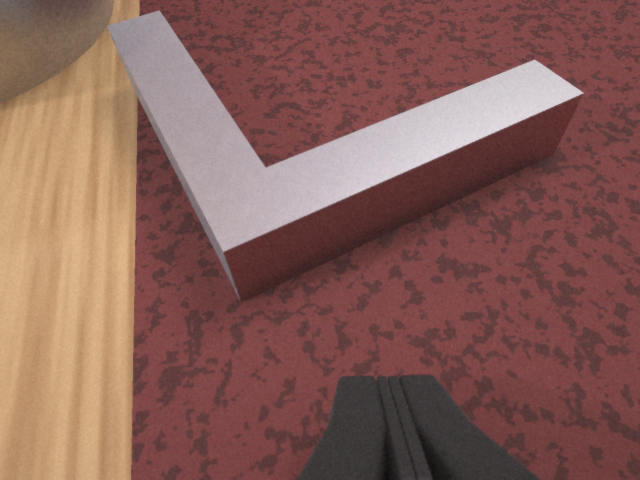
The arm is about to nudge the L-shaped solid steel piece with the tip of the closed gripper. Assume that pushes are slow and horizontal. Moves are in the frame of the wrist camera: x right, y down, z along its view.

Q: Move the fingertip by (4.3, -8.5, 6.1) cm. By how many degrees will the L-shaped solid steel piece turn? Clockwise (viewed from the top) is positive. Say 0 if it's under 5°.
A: -22

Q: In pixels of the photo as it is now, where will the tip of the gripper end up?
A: (490, 85)

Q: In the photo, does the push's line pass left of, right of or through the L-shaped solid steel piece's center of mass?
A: Right of it

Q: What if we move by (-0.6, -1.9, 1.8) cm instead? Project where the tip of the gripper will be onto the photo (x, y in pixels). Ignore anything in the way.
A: (352, 302)

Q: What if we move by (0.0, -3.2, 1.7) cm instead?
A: (377, 251)
